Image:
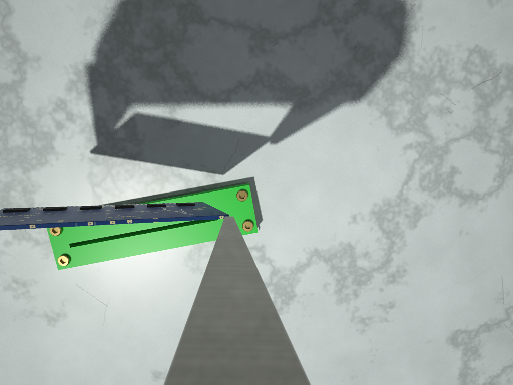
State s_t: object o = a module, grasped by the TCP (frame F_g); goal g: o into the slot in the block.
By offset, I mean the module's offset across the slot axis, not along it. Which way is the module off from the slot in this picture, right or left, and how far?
Left, 4.8 mm

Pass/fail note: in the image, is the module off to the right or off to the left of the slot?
Off to the left

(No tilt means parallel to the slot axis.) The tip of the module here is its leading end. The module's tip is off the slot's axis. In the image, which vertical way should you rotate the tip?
Up

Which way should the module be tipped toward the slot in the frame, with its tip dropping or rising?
rising

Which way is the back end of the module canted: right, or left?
It's canted right.

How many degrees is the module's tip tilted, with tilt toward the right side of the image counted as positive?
-18°

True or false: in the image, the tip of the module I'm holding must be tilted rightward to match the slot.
True

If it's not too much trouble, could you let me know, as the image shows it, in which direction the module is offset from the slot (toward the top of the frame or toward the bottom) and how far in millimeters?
Toward the top of the frame, 21.6 mm

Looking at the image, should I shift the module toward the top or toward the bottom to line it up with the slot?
Shift it toward the bottom of the image.

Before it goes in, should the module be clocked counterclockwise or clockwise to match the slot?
counterclockwise

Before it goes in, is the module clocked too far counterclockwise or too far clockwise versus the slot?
clockwise
